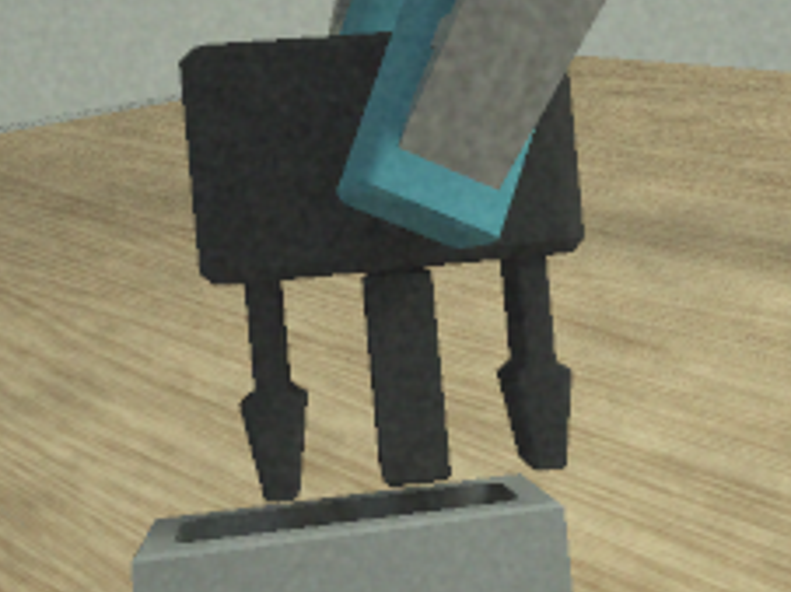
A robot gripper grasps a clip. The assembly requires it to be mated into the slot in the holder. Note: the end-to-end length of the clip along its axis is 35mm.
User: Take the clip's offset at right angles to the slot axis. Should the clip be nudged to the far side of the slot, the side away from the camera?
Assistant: Yes

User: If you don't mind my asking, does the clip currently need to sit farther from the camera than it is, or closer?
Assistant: farther

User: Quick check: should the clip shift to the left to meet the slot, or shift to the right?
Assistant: It should shift to the left.

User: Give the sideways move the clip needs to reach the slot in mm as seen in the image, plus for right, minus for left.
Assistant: -5.6 mm
